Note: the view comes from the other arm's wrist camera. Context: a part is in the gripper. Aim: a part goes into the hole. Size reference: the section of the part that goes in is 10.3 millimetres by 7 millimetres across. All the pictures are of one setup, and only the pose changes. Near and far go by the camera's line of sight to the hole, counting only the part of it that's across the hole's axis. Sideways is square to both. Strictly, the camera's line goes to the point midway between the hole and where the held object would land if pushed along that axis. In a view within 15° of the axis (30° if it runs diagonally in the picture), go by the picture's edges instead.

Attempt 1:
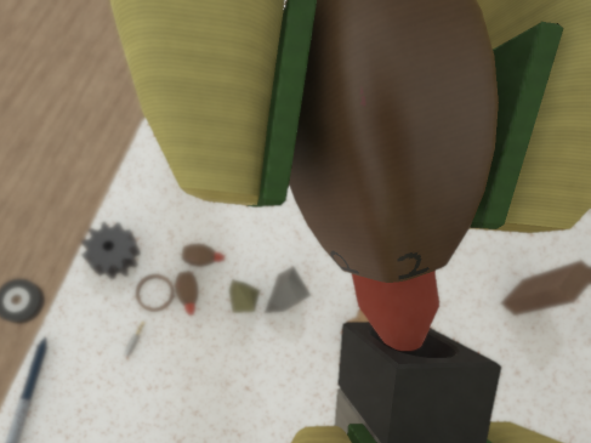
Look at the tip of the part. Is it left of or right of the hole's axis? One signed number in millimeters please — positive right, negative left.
-1
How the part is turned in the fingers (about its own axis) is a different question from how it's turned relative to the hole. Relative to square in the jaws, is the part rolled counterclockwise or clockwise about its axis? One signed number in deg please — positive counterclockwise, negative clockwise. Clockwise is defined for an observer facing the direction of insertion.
+8
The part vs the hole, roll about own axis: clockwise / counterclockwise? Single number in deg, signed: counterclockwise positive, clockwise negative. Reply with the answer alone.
+8
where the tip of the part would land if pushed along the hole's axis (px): (401, 348)

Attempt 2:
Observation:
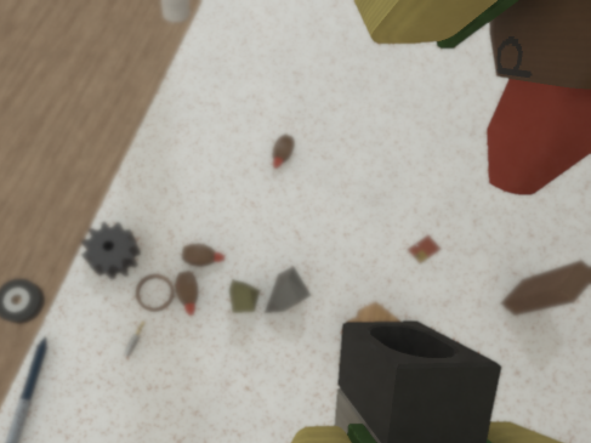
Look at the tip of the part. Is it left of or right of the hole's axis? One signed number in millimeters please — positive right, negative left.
+8
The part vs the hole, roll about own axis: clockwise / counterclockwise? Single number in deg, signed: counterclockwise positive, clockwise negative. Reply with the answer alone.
0
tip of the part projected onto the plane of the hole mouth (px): (480, 348)

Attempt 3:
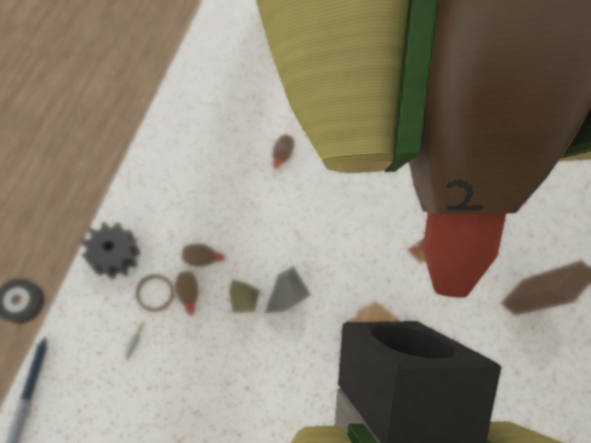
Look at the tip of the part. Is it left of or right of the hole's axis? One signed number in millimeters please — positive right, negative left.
+4
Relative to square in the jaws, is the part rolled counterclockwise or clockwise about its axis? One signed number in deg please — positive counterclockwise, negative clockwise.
0
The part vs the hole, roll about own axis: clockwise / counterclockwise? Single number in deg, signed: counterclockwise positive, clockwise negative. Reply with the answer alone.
-23
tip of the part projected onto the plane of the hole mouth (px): (442, 340)

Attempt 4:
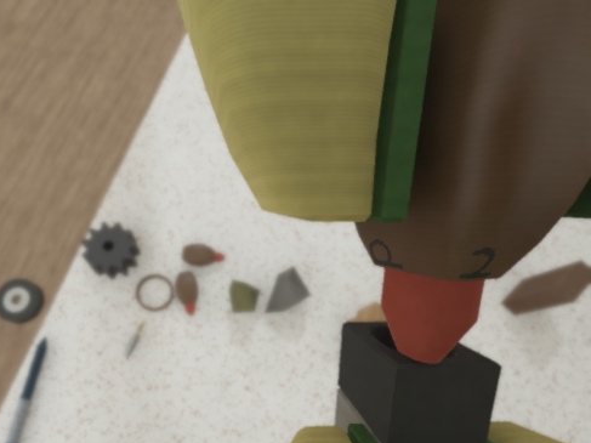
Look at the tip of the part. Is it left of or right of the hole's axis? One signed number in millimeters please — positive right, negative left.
+1
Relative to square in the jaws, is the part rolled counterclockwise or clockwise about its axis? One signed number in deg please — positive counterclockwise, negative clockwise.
+14
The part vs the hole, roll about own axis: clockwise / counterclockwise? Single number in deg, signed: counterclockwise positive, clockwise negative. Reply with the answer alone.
+14
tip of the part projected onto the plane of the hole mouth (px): (417, 358)

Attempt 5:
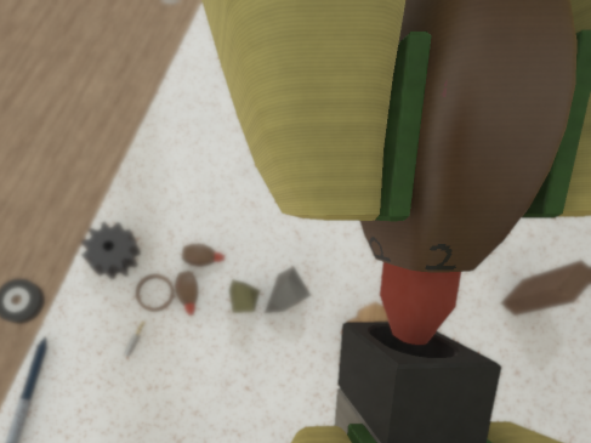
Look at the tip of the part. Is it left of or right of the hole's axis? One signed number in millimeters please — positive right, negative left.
0
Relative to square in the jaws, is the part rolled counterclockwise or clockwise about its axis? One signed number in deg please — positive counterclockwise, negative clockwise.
0
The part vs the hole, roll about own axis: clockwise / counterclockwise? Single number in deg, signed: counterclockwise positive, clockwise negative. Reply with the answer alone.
0
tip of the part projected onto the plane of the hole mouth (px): (409, 338)

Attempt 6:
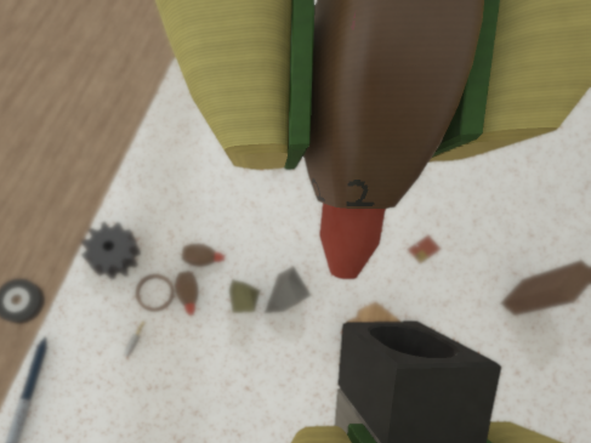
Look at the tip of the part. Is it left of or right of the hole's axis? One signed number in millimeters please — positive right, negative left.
-9
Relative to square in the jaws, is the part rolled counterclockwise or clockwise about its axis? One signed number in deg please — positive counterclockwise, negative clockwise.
+9
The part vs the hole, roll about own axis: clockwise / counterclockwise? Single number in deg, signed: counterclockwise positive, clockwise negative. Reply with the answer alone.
-2
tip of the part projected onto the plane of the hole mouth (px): (339, 325)

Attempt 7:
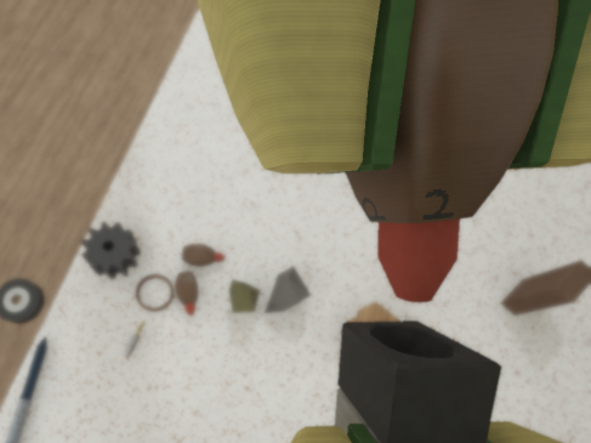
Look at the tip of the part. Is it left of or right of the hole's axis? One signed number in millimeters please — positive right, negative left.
0
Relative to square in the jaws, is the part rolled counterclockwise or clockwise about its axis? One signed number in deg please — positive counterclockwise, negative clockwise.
0
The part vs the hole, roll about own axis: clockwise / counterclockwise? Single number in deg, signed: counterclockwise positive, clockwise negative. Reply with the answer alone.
+2
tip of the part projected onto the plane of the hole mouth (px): (407, 339)
